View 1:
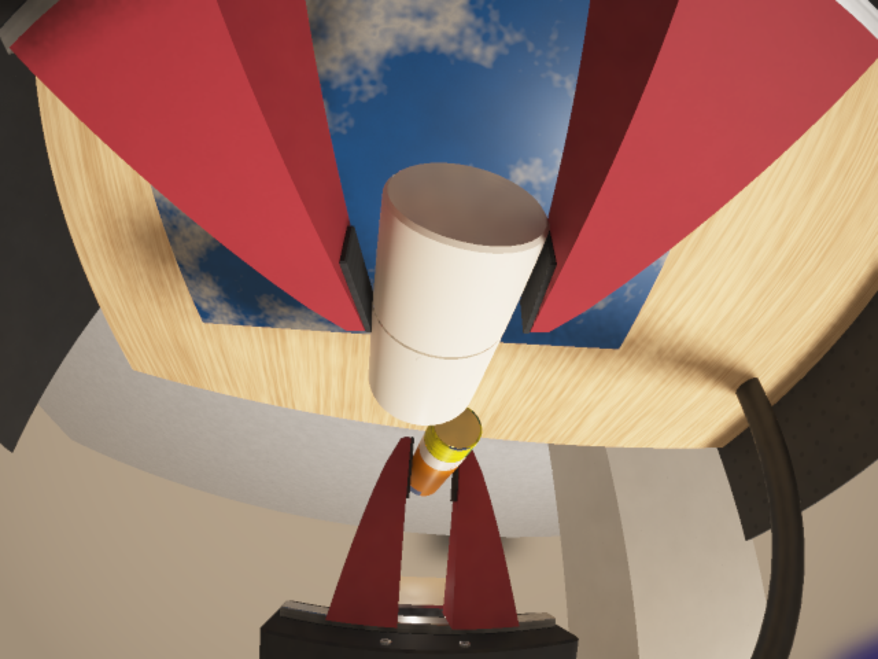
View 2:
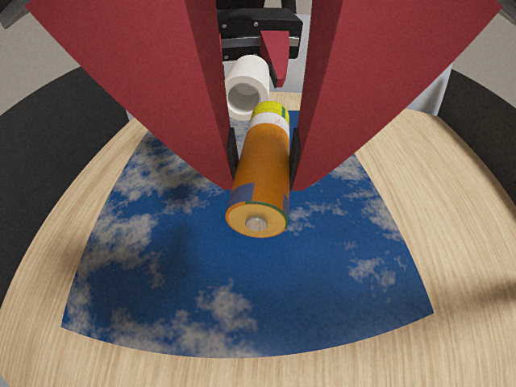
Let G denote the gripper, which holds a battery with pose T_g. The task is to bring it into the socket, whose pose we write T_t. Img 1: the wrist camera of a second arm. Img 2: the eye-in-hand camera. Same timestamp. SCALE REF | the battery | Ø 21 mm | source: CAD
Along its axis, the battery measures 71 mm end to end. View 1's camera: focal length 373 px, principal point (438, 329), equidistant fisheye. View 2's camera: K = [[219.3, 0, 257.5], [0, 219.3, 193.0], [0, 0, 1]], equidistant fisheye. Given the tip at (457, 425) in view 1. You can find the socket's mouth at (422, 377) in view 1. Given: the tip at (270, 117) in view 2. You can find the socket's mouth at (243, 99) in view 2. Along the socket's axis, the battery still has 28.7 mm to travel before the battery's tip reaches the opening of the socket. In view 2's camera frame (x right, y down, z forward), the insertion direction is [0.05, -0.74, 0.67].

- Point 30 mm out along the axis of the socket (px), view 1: (411, 419)
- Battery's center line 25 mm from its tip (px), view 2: (267, 142)
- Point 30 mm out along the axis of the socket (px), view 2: (237, 120)
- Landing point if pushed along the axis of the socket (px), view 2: (270, 97)
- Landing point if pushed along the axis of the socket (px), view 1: (476, 388)
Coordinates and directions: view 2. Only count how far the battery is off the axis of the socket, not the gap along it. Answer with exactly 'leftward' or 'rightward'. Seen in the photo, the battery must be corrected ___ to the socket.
leftward
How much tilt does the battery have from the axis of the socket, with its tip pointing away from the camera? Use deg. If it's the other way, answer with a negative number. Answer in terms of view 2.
-1
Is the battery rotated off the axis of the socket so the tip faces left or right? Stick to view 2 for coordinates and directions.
Right
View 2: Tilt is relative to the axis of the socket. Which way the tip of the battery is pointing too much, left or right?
It points too much to the right.
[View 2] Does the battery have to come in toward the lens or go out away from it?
out
